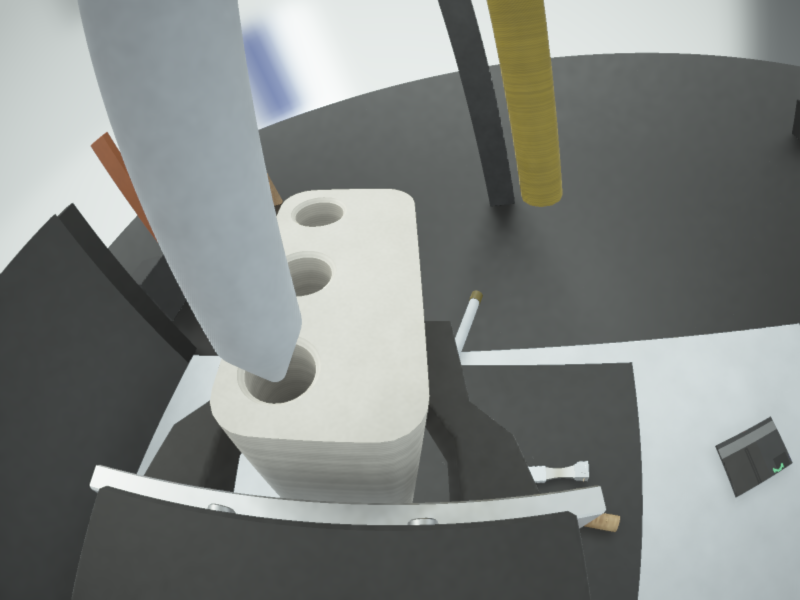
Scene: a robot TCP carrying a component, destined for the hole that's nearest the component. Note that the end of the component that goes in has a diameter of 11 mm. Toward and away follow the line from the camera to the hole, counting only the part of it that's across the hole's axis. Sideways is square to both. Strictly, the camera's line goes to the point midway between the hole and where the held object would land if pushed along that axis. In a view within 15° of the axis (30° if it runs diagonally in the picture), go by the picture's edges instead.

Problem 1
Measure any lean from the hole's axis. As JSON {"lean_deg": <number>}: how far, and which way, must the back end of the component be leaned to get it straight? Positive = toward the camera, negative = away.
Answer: {"lean_deg": -2}

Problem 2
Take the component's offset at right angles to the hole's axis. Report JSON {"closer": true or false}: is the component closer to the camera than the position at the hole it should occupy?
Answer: {"closer": true}

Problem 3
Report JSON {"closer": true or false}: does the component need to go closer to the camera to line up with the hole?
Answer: {"closer": false}
